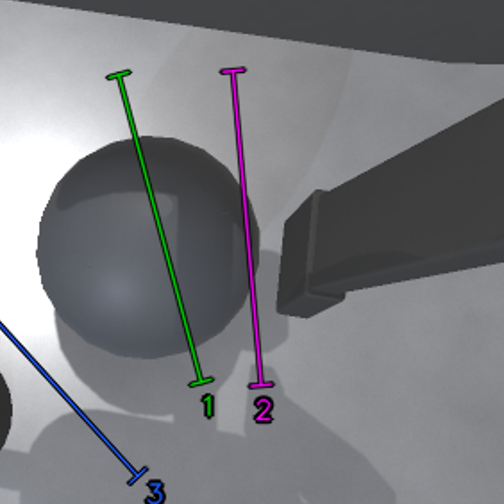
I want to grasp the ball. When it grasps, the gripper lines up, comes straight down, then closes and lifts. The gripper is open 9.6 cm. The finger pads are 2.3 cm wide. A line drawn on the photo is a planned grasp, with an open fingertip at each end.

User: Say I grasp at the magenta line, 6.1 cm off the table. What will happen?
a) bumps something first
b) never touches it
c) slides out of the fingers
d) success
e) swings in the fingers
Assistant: c
